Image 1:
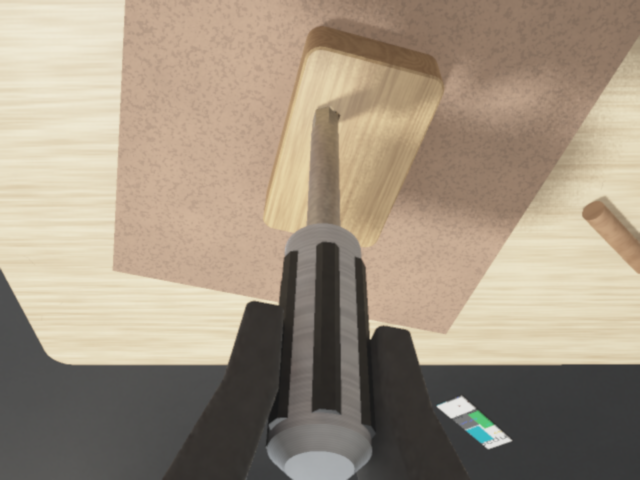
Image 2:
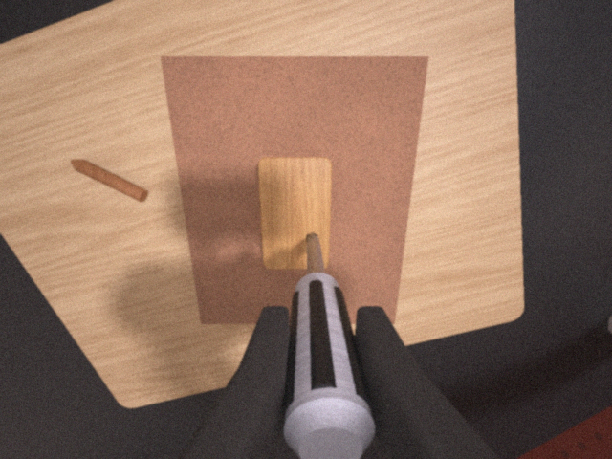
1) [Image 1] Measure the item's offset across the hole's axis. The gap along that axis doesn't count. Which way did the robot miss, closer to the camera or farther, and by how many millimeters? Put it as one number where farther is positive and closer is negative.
-1.0 mm

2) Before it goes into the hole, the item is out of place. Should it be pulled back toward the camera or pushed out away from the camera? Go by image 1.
Pushed out
